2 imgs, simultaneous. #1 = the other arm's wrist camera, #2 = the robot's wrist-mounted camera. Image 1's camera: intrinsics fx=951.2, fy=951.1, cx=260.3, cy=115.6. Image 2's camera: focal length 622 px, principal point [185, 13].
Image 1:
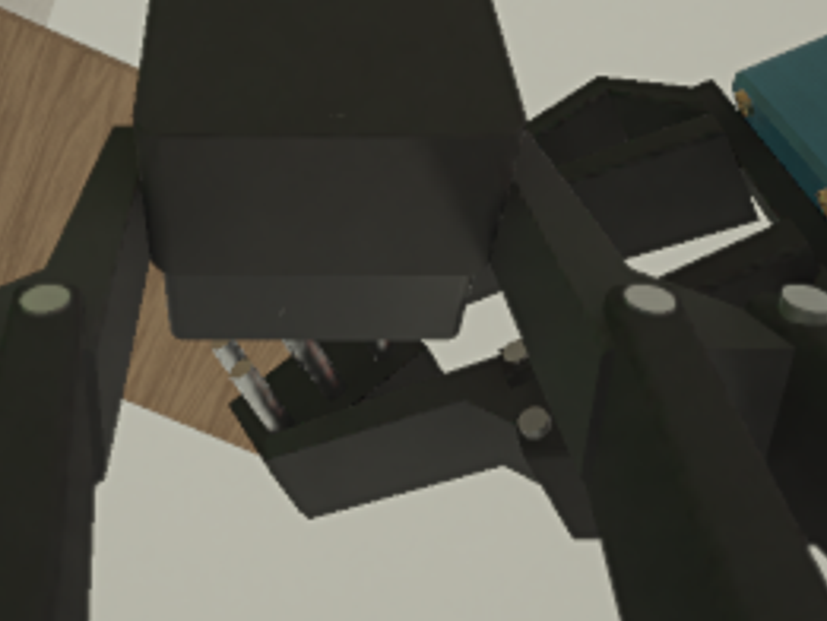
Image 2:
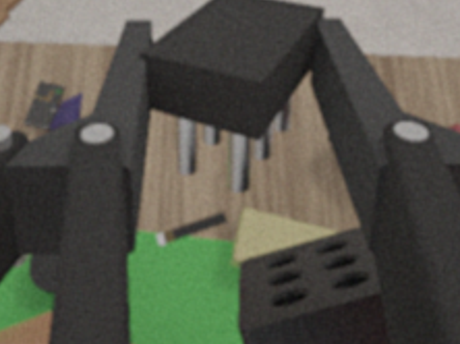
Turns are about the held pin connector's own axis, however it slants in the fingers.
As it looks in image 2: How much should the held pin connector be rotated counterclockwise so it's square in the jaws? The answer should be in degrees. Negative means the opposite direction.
28
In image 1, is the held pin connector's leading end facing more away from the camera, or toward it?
Toward
